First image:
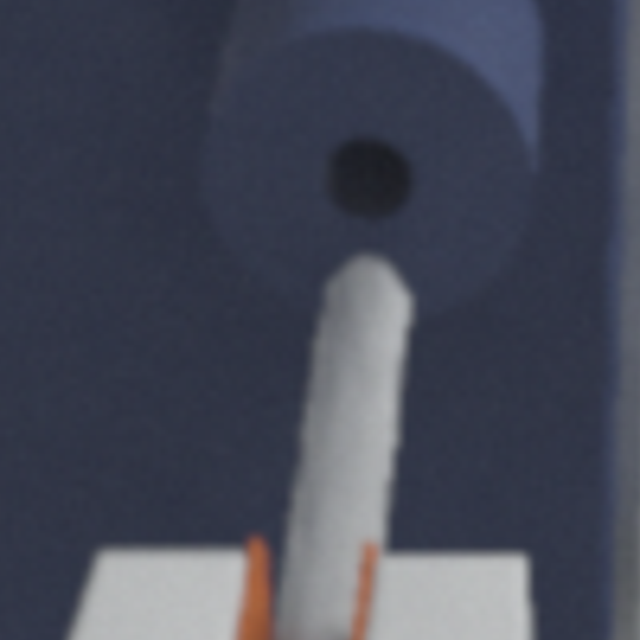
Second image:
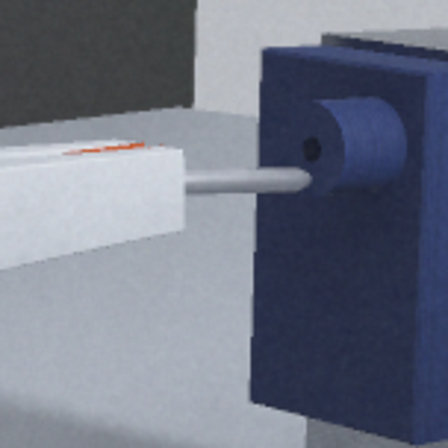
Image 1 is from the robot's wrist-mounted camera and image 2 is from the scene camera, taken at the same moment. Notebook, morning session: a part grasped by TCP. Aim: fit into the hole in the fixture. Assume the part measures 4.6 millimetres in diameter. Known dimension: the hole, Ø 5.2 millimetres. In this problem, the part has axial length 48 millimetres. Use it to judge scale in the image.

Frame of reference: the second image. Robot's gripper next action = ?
Tilt the part's tail end 3° down in the image, pivoting on its tip. Move the part 5.7 mm up in the image and 1.1 mm towards the camera. Then push it straight in.
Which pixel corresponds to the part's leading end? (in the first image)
(368, 280)
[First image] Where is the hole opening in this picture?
(368, 179)
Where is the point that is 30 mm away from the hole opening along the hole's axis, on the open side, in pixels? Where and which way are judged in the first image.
(326, 482)
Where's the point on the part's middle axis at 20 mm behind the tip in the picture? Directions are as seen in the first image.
(345, 462)
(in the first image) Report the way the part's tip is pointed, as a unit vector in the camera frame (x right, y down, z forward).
[-0.01, -0.61, 0.79]
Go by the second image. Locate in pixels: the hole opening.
(311, 149)
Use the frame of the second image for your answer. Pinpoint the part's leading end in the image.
(305, 179)
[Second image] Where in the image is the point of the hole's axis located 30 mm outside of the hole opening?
(192, 159)
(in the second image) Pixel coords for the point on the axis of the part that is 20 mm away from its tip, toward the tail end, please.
(227, 181)
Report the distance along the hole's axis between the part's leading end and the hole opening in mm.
1.2 mm
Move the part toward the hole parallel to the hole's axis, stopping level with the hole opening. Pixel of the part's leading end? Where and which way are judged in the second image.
(310, 179)
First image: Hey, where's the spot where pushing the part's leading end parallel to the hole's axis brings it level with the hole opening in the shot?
(369, 269)
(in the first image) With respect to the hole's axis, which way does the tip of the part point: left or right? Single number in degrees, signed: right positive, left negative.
0
